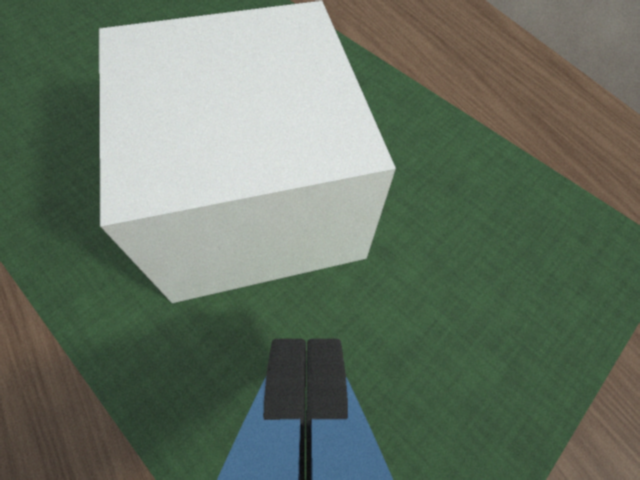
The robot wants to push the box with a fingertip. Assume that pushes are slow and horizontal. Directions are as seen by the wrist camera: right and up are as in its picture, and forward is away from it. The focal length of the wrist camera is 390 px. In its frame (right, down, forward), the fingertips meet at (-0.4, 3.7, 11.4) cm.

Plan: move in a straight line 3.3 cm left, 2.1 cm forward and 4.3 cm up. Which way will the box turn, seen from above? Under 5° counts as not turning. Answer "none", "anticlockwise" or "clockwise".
clockwise

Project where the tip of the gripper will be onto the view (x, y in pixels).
(213, 223)

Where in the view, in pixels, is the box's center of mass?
(245, 154)
